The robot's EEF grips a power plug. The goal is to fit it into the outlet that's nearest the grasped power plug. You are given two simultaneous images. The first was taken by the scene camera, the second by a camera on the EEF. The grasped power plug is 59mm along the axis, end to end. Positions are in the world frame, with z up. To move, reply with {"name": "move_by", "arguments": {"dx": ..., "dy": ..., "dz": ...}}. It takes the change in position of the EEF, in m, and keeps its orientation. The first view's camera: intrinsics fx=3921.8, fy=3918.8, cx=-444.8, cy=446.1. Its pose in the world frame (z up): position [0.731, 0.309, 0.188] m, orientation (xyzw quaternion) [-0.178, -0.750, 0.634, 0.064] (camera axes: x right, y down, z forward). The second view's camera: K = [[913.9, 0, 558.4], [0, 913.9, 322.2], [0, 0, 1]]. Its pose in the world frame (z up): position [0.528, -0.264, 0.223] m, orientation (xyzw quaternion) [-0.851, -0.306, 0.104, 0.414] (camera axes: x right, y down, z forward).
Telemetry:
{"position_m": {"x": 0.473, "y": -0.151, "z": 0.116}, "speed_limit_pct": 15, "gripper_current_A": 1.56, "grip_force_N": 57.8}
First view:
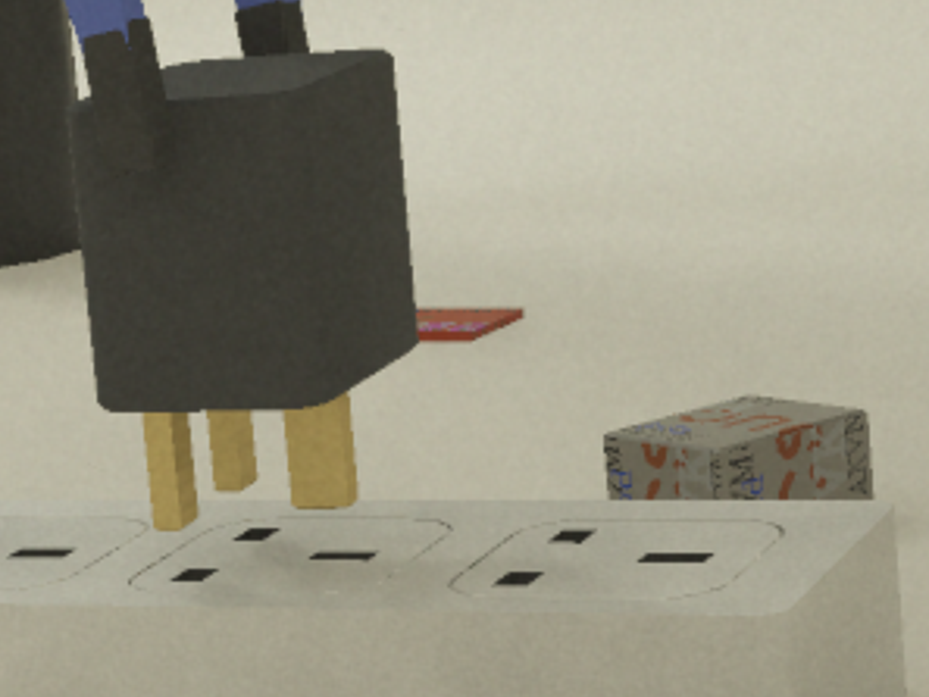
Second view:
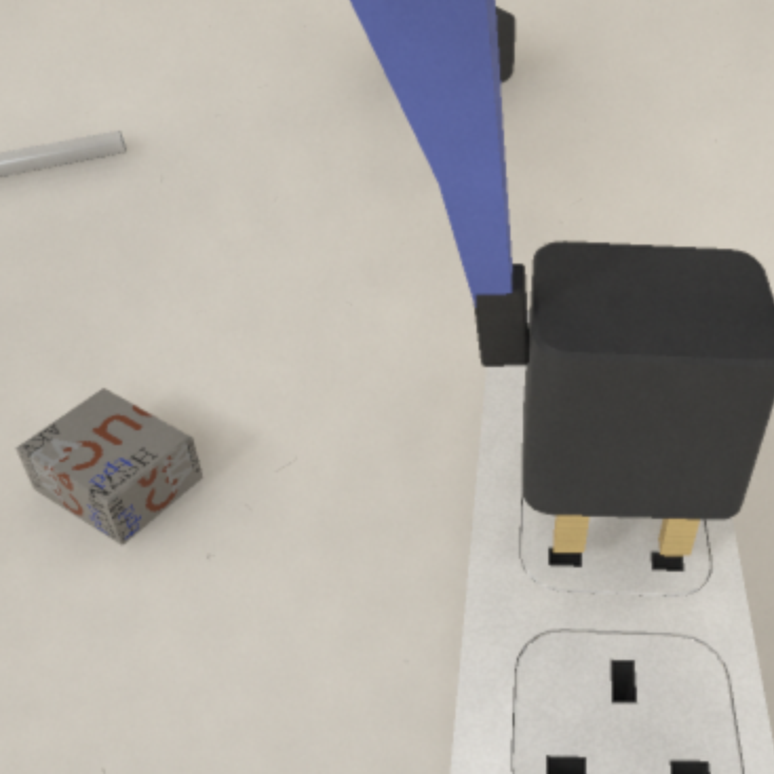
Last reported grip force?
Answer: 57.8 N
